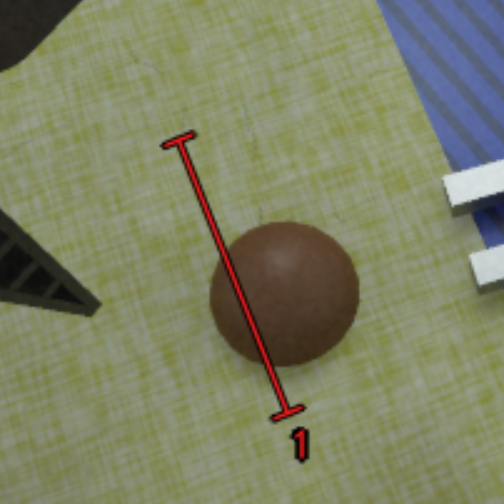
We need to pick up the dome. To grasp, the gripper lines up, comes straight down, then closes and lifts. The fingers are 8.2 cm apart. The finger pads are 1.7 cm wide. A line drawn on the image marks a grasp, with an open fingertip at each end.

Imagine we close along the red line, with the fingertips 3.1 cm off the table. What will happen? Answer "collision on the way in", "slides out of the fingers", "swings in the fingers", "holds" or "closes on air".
closes on air
